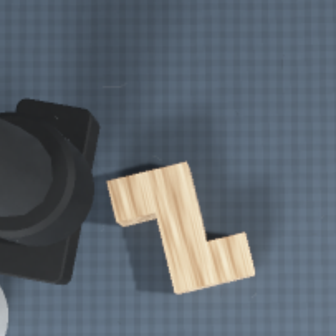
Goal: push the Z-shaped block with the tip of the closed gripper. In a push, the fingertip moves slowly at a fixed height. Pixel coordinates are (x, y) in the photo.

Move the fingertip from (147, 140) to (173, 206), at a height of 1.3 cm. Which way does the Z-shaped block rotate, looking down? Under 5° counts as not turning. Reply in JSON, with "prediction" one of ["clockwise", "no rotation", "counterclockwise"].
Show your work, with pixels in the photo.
In the photo, it goes mostly down.
The center of mass is at (182, 229).
The push's line passes through the center of mass.
Pushing down, through the center of mass, slides it with almost no turn.
Answer: {"prediction": "no rotation"}
